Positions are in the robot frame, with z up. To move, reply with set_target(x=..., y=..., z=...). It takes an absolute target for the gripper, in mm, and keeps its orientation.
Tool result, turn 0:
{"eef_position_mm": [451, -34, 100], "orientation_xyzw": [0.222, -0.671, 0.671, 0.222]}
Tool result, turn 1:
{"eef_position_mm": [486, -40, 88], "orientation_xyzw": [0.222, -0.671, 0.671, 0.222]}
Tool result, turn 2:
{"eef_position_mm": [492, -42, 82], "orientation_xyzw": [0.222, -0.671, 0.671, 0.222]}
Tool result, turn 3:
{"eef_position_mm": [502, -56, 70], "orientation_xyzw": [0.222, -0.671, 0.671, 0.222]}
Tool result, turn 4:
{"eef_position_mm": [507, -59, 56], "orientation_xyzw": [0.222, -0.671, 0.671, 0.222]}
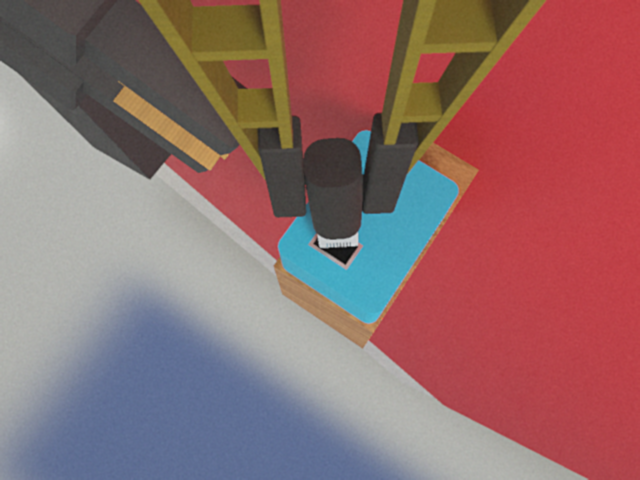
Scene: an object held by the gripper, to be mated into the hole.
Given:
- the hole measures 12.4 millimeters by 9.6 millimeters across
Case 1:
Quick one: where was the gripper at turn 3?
[502, -56, 70]
